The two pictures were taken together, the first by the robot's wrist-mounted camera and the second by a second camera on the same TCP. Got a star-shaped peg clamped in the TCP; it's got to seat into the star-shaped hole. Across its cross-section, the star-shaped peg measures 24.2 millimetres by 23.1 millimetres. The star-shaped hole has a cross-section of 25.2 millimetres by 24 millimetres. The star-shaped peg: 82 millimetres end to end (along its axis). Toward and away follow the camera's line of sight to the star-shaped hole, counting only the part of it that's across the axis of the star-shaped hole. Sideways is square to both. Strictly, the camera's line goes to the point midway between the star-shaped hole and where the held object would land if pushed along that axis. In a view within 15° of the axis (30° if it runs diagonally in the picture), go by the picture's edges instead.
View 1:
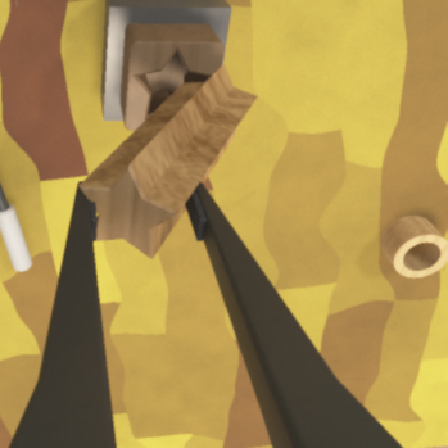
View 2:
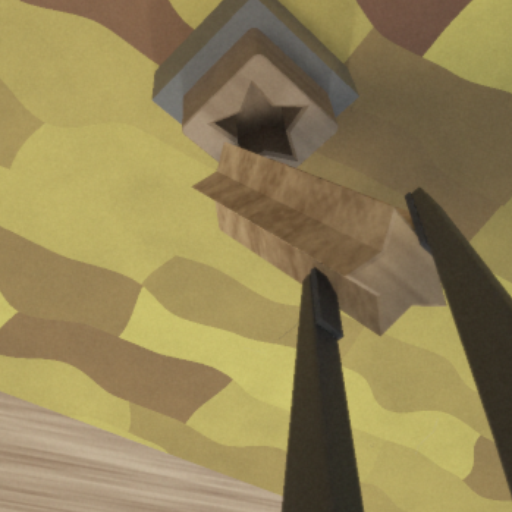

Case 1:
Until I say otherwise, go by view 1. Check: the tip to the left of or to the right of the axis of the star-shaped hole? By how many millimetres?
11.9 mm right
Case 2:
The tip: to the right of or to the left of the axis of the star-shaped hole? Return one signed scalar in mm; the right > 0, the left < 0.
+11.9
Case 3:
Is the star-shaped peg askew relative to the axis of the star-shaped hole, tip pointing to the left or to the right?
right
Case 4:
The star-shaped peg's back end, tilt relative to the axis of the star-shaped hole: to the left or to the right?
left
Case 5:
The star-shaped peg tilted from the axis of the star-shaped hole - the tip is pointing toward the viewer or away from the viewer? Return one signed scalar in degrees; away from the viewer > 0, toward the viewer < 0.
+16.1
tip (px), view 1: (218, 100)
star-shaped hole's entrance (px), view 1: (172, 88)
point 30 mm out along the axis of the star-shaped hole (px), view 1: (187, 126)
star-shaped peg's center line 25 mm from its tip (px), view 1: (196, 126)
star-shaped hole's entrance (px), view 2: (260, 129)
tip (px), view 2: (234, 185)
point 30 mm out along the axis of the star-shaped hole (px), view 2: (269, 184)
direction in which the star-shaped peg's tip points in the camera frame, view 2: [-0.39, -0.24, 0.89]
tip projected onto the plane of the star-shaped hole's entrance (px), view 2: (232, 162)
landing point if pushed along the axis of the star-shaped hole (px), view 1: (210, 85)
